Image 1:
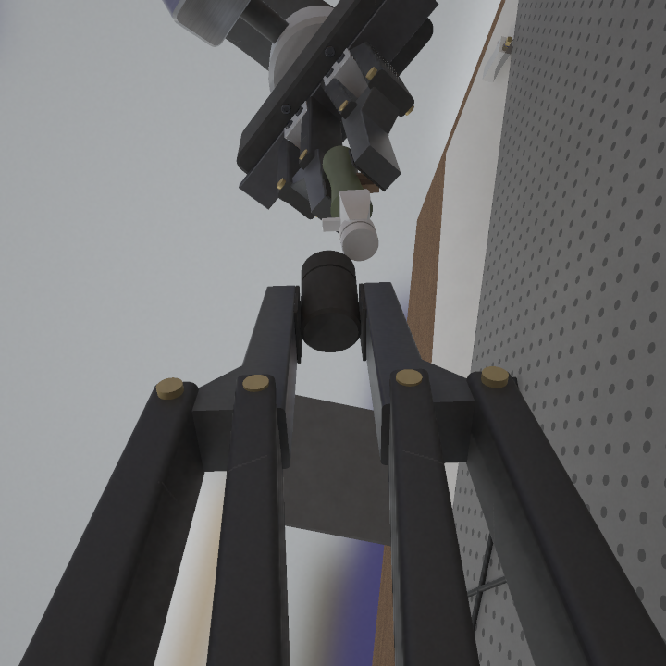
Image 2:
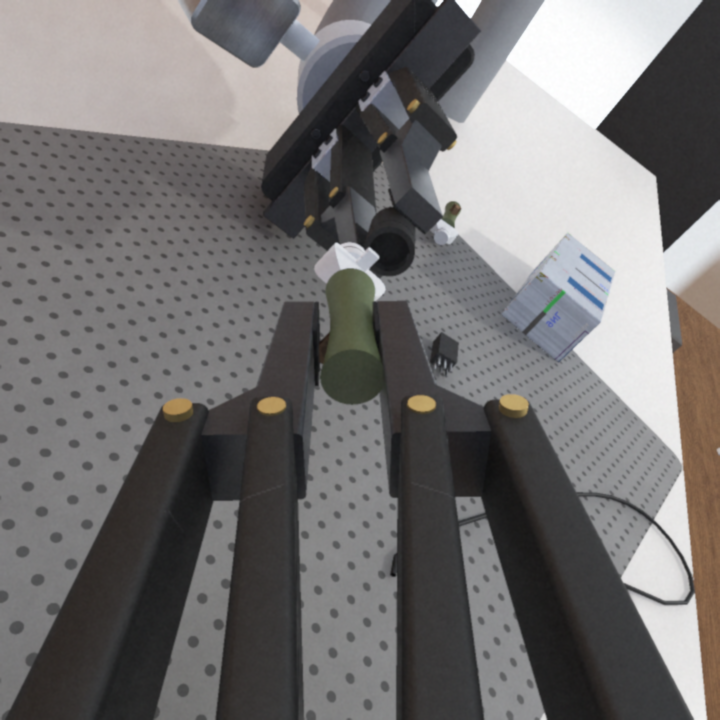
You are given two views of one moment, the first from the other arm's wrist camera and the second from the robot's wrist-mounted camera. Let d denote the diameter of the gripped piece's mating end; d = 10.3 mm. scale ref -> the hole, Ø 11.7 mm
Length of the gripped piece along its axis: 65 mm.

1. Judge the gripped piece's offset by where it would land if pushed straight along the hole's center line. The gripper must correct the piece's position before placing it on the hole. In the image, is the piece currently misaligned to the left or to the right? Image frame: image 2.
To the left
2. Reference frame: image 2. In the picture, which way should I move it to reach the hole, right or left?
right
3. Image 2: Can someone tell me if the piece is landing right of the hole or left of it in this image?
It's landing left of it.
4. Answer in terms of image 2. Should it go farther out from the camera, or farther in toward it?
Farther in toward the camera, 4.2 mm.
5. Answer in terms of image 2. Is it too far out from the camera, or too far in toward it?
Too far out from the camera, 4.2 mm.
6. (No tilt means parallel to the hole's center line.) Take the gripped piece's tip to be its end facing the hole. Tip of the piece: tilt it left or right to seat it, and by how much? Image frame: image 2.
Right by 7°
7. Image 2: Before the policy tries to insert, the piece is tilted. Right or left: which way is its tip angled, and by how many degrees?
Left, 7 degrees
